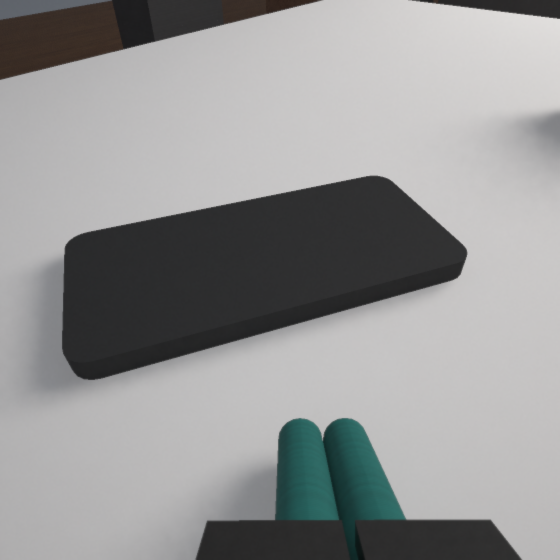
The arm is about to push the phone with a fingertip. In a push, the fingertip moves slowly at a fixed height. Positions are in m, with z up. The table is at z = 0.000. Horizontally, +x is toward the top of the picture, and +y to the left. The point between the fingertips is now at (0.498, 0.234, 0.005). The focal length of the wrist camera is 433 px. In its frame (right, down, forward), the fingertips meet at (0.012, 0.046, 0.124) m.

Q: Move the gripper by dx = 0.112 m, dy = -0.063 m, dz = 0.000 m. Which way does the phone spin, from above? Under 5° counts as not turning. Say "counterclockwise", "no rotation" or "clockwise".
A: counterclockwise

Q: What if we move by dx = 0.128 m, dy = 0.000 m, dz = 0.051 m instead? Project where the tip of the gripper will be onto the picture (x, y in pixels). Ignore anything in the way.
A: (306, 98)

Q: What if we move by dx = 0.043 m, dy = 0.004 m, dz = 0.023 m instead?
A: (305, 280)

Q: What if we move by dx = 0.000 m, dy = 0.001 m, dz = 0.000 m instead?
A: (319, 441)

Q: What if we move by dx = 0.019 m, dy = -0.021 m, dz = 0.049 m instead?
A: (410, 266)
